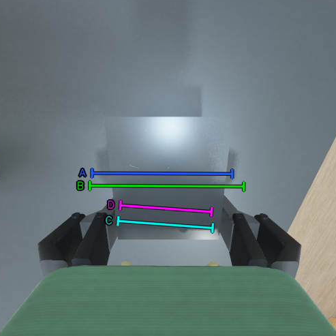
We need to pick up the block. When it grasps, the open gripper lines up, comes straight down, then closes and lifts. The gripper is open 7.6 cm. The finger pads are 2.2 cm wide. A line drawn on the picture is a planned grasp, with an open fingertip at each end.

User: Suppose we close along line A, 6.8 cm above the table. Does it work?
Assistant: Yes.
